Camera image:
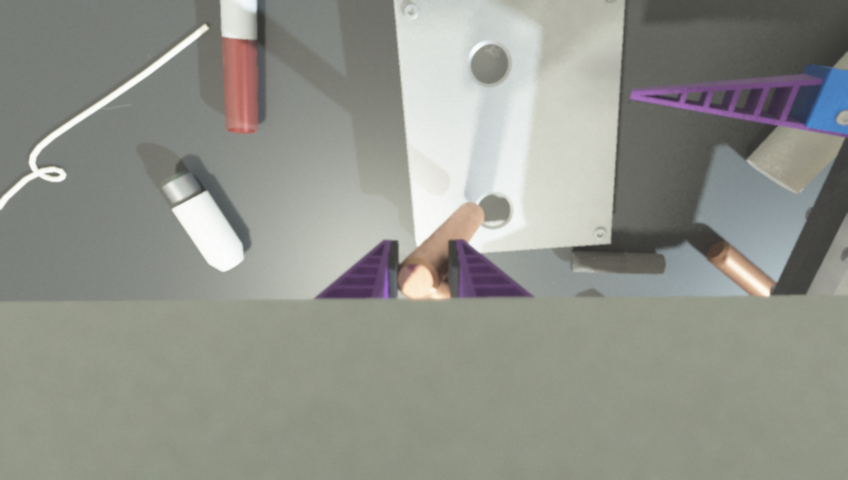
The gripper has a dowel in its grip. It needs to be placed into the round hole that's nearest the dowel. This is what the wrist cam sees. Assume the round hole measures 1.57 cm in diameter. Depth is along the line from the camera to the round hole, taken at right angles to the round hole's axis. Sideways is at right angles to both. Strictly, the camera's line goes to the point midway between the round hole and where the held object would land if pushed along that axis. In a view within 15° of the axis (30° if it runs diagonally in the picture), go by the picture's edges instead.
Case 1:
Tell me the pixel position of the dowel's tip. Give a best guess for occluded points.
(470, 215)
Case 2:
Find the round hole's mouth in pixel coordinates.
(493, 211)
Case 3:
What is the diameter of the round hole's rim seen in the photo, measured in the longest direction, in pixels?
35 px
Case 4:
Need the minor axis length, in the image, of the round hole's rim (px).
32 px
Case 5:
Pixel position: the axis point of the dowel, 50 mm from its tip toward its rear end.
(445, 244)
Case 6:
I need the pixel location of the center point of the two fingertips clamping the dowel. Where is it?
(423, 258)
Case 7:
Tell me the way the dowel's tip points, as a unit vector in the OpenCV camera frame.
[0.25, -0.24, 0.94]
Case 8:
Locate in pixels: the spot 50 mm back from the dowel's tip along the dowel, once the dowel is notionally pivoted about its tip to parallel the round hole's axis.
(483, 261)
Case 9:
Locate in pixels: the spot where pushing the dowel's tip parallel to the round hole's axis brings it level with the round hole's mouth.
(468, 207)
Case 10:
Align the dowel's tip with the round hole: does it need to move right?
Yes
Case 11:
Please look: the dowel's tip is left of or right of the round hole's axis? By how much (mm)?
Left, 10.4 mm
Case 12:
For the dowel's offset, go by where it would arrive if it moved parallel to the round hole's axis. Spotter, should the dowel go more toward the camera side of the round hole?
No
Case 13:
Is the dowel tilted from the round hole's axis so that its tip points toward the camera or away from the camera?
Away
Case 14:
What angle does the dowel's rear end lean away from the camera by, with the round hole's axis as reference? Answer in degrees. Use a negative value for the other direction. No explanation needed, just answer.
-11
